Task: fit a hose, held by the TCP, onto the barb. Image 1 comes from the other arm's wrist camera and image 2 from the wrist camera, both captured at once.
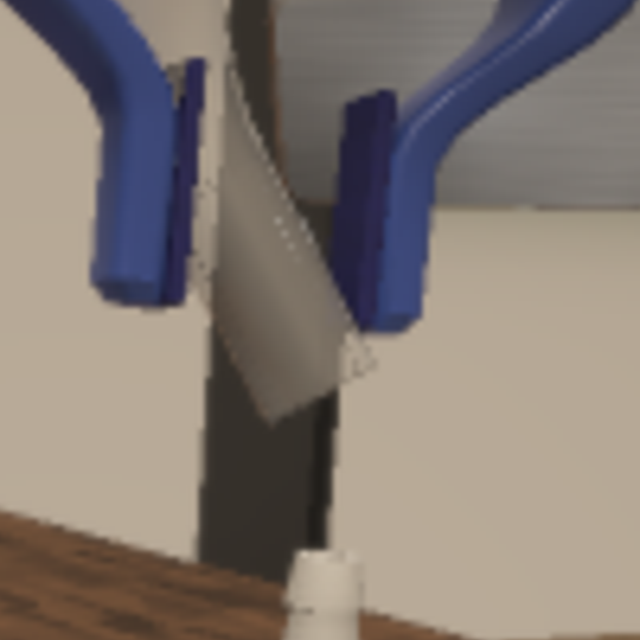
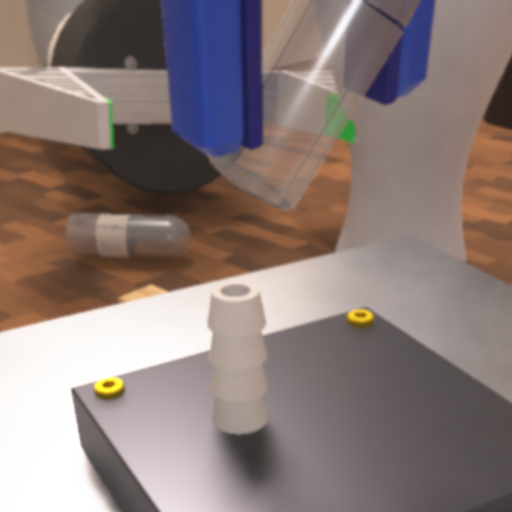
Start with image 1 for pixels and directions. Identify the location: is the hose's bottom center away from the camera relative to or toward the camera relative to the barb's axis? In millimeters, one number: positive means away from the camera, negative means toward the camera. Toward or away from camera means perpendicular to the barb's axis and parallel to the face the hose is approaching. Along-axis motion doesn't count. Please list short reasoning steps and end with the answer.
Image 1: bottom at (322, 395), barb at (328, 555)
Image 2: bottom at (250, 182), barb at (235, 290)
Let g be the gap along the axis, d the offset away from image 1's camera, and s the offset to the right in image 1
s ≈ -2.1 mm
In image 1 it looks 17.5 mm out along the axis: 0.99 g + 0.13 d = 17.5
In image 2 it looks 14.3 mm out along the axis: 0.91 g - 0.41 d - 0.06 s = 14.3
Solving: g = 17.2 mm, d = 3.6 mm
Final answer: 3.6
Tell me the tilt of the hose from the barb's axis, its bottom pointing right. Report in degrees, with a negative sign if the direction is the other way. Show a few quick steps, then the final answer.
Bottom at (322, 395)
20 mm back along its center line: (236, 232)
If it were straight, that would be at (336, 206)
The difference has a component of 98.5 px left
At about 9.2 px/mm, that's 98.5 / 9.2 = 10.7 mm
Its tail end leans asin(10.7 / 20) = 32° that way, so its bottom points right
Final answer: 32
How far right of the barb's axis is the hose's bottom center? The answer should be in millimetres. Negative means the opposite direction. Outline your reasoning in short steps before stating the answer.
Bottom at (322, 395), barb at (328, 555)
Gap along the axis ≈ 17.2 mm
Pushed straight on, it lands at (310, 550)
Its miss has a component of 18.5 px left
Scale that way ≈ 8.92 px/mm
Offset = 18.5 / 8.92 = 2.1 mm
Final answer: -2.1
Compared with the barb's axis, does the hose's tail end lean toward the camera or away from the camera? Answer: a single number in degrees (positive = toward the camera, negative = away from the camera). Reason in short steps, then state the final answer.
If it were straight, the hose would be seen about 86° from end-on
It's seen about 88° from end-on
Its tail end leans 88 - 86 = 2° away from the camera, so its bottom points toward the camera
Final answer: -2
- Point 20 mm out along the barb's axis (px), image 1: (342, 372)
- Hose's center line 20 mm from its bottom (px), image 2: (332, 42)
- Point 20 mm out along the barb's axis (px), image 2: (230, 155)
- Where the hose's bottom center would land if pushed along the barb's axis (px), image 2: (253, 299)
